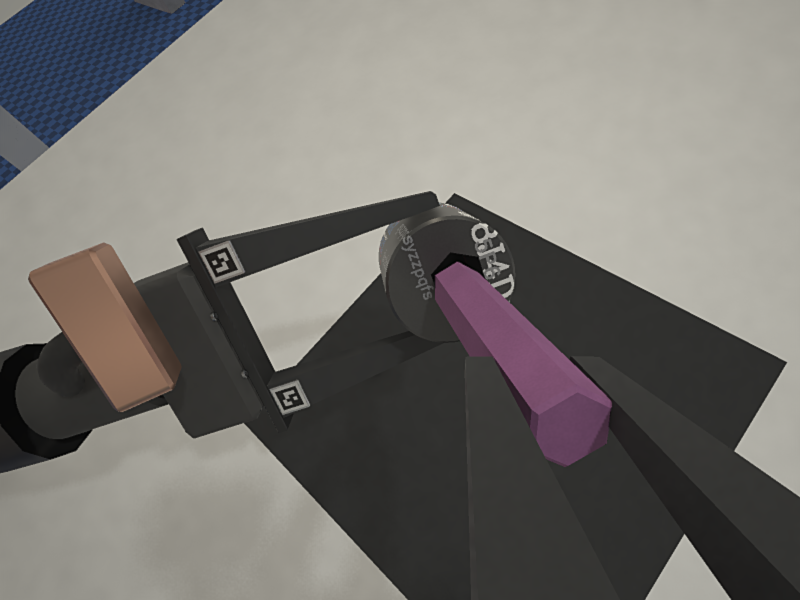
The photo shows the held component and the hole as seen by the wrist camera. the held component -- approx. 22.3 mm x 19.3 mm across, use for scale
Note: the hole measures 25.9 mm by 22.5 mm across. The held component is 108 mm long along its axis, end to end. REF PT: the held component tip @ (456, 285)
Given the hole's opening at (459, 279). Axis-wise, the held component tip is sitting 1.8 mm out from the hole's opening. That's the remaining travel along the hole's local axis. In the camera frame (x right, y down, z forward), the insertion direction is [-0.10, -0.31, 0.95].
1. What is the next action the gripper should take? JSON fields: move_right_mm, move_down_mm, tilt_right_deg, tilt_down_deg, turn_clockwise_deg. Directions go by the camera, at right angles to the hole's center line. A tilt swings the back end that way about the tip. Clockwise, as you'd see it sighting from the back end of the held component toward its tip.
{"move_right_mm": 1.6, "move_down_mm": -2.5, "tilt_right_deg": -2, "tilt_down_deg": -2, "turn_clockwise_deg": -19}
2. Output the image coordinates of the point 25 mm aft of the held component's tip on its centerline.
(471, 304)
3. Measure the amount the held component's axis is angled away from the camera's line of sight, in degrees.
23
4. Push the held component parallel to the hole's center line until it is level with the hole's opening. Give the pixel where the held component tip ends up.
(455, 284)
